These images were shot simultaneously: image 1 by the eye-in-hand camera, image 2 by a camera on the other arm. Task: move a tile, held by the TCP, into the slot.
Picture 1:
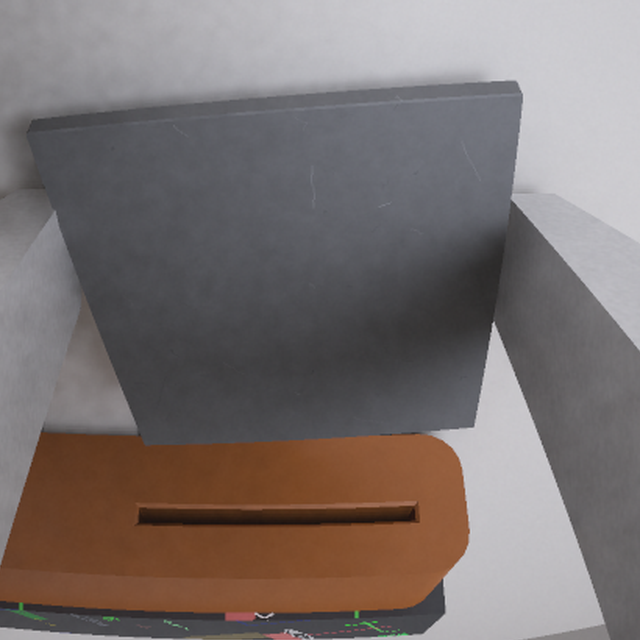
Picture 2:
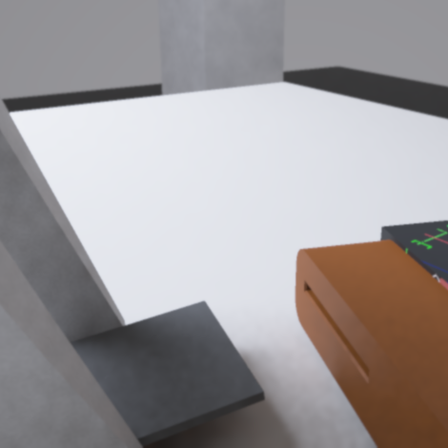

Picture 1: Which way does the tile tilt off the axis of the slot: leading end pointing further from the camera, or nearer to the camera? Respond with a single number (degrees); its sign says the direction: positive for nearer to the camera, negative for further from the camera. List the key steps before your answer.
If it were straight, the tile would be seen about 24° from end-on
It's seen about 32° from end-on
Its back end leans 32 - 24 = 8° further from the camera, so its leading end points nearer to the camera
Answer: 8
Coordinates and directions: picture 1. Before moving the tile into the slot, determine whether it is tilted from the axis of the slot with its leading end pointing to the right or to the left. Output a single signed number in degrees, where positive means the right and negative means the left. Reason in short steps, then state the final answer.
Leading end at (308, 432)
50 mm back along its center line: (275, 147)
If it were straight, that would be at (342, 198)
The difference has a component of 73.5 px to the left
At about 11.01 px/mm, that's 73.5 / 11.01 = 6.7 mm
Its back end leans asin(6.7 / 50) = 8° that way, so its leading end points to the right
Answer: 8
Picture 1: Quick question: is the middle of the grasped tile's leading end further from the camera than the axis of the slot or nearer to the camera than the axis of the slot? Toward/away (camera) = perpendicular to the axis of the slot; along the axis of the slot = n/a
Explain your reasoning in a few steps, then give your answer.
Picture 1: leading end at (308, 432), slot at (277, 515)
Picture 2: leading end at (231, 344), slot at (332, 325)
Let g be the gap along the axis, d the offset away from picture 1's camera, and s the offset to the right in picture 1
s ≈ 2.9 mm
In picture 1 it looks 11.9 mm out along the axis: 0.31 g + 0.95 d - 0.03 s = 11.9
In picture 2 it looks 26.5 mm out along the axis: 0.94 g + 0.22 d + 0.25 s = 26.5
Solving: g = 26.5 mm, d = 4.0 mm
Answer: Further
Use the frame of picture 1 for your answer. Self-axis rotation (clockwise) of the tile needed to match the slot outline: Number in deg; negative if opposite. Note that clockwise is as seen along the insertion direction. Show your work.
Across its leading end, its midline runs from (146, 438) to (472, 420)
Matched to the slot, that would run from (145, 440) to (472, 418)
So it's rolled about 1° clockwise
Answer: -1
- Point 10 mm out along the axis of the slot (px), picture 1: (279, 496)
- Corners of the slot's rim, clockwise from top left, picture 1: (138, 506), (415, 504), (416, 519), (137, 521)
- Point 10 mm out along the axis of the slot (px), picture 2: (296, 330)
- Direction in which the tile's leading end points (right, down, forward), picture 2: [0.90, -0.25, 0.34]
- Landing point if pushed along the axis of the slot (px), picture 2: (327, 330)
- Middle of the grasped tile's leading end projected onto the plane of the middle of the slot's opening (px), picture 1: (298, 495)
